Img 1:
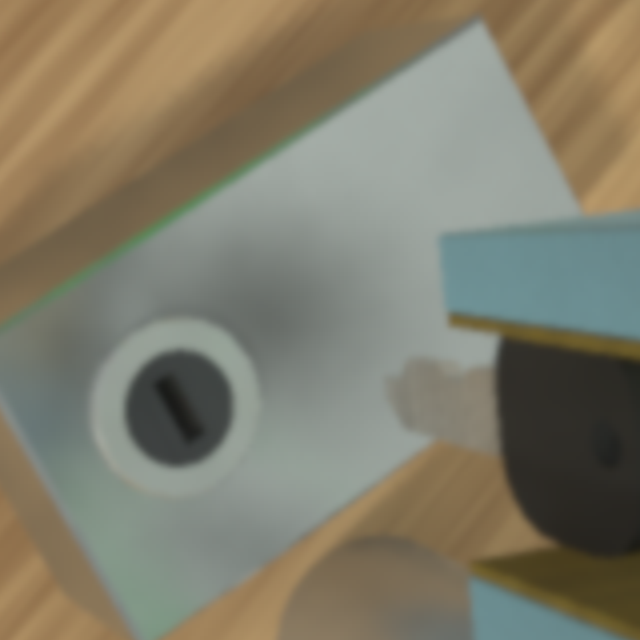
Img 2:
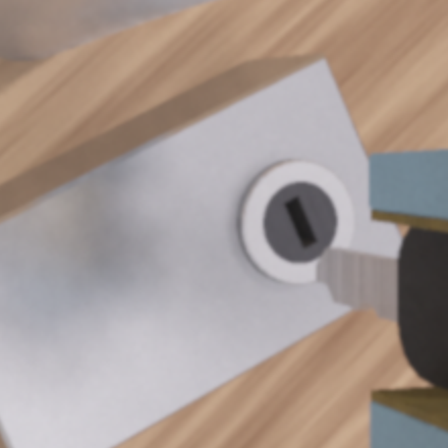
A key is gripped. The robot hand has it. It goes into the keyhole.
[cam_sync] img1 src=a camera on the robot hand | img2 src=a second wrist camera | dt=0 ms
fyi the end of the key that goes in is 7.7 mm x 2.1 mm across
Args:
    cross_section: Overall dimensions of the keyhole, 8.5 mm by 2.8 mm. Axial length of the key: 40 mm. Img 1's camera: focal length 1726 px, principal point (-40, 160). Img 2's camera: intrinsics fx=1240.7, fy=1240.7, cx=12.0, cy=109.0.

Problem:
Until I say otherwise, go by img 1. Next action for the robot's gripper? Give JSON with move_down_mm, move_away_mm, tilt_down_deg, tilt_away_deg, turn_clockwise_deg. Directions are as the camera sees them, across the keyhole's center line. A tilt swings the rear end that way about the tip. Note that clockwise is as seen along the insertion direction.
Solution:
{"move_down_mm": 8.7, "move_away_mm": -9.4, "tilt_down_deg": 0, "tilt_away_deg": 0, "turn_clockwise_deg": -25}
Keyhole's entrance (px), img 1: (179, 408)
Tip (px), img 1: (394, 385)
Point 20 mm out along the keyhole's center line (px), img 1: (253, 433)
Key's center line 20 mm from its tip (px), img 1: (506, 413)
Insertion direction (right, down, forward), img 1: [-0.26, 0.01, 0.96]
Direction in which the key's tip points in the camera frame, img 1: [-0.26, 0.00, 0.97]
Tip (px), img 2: (322, 273)
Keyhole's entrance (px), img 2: (300, 222)
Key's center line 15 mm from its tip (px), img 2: (381, 286)
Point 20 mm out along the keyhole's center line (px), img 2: (365, 233)
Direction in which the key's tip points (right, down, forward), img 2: [-0.27, 0.01, 0.96]
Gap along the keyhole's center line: 28.5 mm
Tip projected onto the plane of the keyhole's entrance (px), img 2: (233, 251)
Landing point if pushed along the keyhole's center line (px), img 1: (271, 356)
